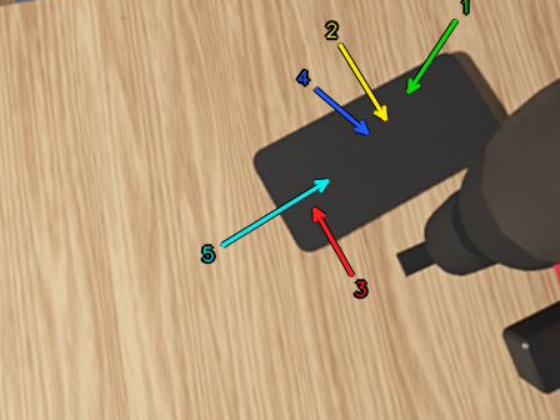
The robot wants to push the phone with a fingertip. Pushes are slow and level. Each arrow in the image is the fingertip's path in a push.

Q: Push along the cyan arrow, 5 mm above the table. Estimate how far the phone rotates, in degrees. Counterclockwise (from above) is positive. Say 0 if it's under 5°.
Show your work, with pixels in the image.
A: The push goes from (223, 244) to (326, 181).
In the image, it goes mostly right.
The center of mass is at (379, 149).
The push's line passes through the center of mass.
Pushing right, through the center of mass, slides it with almost no turn.
Answer: 0
